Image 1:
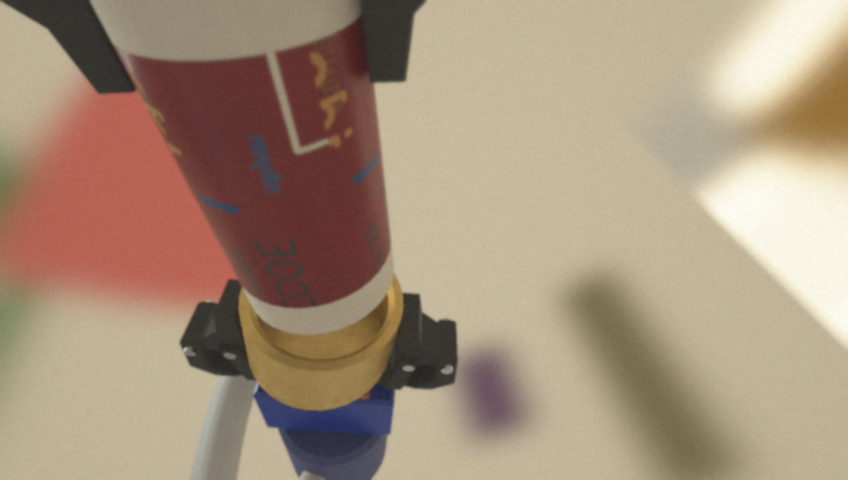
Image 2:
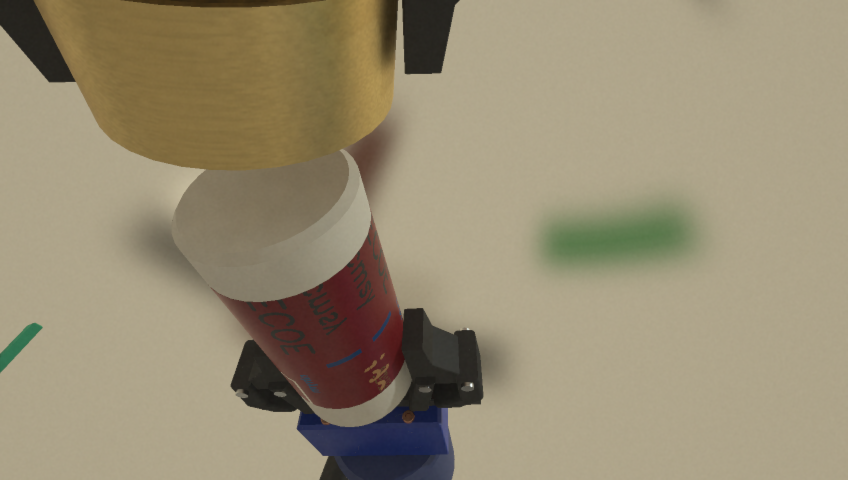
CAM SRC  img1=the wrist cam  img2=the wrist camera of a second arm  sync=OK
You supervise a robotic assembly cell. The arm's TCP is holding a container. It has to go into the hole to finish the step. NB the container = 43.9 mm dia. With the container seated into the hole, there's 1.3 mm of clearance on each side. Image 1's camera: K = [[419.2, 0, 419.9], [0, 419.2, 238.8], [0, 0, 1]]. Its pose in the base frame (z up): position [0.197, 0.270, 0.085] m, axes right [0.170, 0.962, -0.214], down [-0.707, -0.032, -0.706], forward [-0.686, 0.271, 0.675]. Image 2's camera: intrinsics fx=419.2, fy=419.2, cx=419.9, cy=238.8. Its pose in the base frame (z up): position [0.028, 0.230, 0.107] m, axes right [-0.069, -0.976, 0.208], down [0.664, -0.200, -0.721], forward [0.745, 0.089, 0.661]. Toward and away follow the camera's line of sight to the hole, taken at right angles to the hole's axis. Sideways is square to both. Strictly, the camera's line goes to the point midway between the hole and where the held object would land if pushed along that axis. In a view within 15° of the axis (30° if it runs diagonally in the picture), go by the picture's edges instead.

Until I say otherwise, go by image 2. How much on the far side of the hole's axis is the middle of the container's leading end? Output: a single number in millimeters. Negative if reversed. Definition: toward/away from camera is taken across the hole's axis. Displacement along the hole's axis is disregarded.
-6.8
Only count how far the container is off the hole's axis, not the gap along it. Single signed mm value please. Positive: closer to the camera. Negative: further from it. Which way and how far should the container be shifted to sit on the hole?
-6.8
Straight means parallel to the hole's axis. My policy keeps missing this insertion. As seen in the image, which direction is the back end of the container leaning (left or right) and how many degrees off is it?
Right, 12 degrees
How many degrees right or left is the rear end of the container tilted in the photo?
12° right.
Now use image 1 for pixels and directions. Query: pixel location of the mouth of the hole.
(324, 296)
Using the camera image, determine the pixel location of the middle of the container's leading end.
(323, 276)
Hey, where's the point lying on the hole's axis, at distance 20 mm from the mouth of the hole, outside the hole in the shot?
(326, 260)
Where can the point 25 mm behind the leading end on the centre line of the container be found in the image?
(305, 216)
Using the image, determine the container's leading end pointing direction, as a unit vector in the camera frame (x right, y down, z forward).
[0.03, 0.70, 0.71]
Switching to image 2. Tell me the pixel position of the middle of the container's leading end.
(263, 187)
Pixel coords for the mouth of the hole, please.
(255, 86)
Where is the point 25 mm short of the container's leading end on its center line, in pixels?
(300, 257)
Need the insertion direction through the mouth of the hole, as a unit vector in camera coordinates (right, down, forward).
[0.09, -0.69, -0.72]
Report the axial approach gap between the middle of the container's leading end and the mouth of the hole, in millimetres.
20.7 mm
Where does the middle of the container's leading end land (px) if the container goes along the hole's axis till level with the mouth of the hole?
(245, 103)
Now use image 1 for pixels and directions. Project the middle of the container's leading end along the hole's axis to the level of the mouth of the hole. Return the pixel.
(321, 313)
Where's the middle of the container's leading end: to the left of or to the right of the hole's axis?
left
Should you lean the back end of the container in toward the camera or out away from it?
toward
